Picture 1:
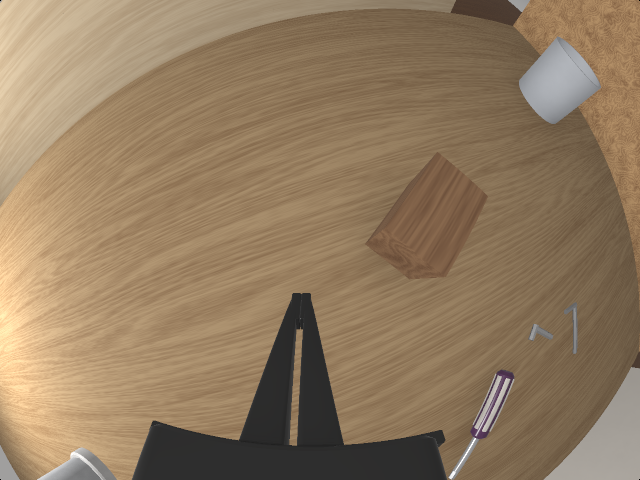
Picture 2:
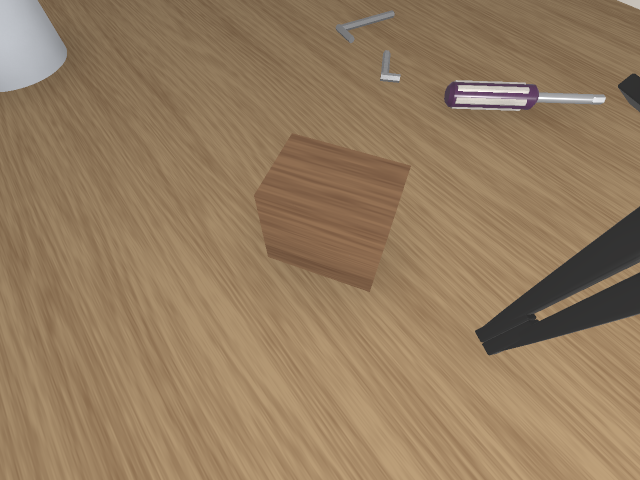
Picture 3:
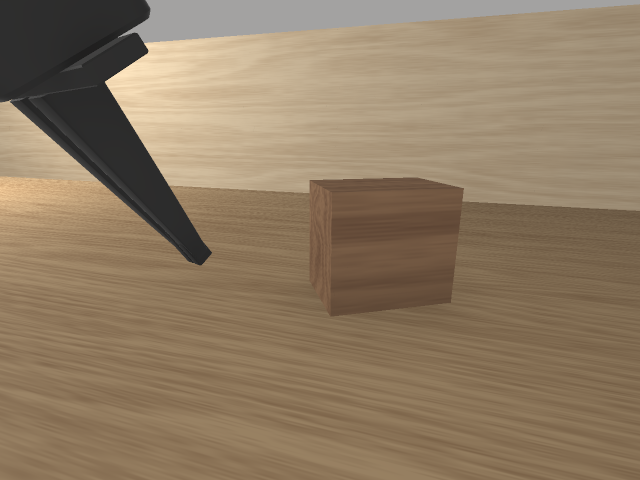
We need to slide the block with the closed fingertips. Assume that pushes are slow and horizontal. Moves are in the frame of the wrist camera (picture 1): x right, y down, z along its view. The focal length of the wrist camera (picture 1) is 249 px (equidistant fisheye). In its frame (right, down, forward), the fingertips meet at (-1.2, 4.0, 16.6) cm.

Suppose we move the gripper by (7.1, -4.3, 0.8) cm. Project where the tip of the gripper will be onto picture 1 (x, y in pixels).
(400, 235)

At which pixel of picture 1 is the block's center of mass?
(424, 221)

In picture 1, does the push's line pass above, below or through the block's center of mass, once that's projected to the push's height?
Through it

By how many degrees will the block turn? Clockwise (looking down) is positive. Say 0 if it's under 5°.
0
